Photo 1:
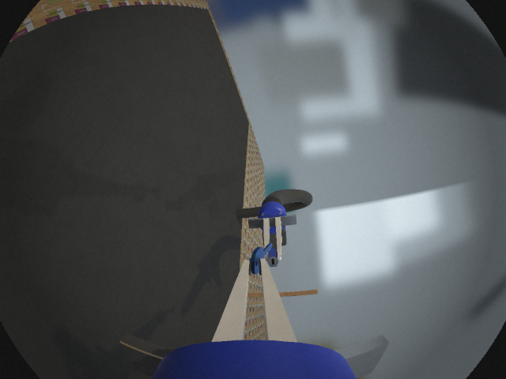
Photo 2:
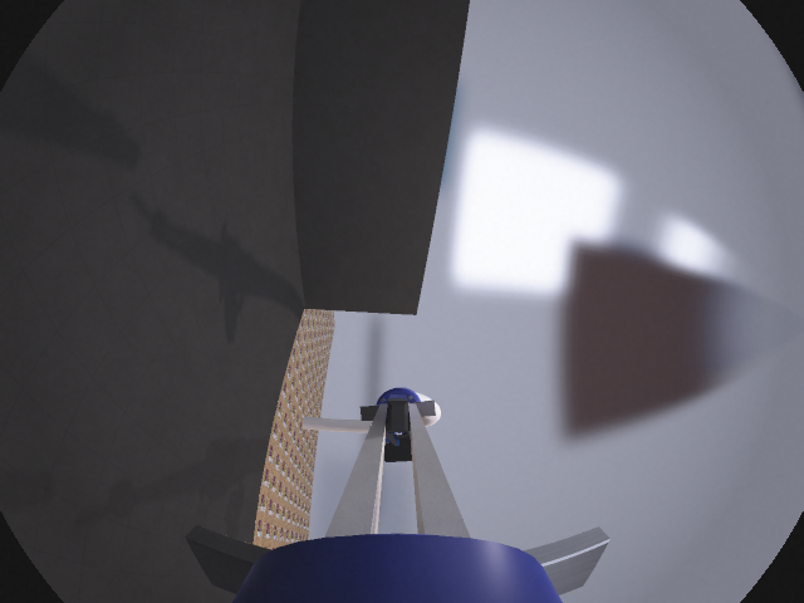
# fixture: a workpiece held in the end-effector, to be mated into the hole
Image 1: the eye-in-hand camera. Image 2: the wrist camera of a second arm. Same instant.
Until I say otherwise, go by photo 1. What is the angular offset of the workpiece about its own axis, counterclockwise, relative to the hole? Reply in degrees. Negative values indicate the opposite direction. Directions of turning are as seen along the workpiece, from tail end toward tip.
-6
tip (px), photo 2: (397, 441)
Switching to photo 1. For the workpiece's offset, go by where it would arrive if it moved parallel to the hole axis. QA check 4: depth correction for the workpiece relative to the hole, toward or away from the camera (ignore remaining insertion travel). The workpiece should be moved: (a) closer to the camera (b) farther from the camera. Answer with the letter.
b
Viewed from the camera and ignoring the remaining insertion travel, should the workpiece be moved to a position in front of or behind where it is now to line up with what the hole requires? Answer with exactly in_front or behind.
behind
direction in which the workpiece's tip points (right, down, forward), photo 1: [0.38, -0.04, 0.93]
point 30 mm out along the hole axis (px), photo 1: (272, 271)
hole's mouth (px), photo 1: (272, 261)
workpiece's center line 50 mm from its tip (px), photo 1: (255, 263)
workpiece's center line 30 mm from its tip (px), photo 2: (387, 431)
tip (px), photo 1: (271, 245)
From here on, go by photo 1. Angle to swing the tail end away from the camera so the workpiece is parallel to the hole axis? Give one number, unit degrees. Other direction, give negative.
-5
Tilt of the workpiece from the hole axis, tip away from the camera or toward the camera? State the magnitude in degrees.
toward, 5 deg
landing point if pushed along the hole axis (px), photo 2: (397, 445)
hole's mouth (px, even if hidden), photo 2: (398, 406)
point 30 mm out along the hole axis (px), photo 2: (398, 402)
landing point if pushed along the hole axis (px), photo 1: (271, 242)
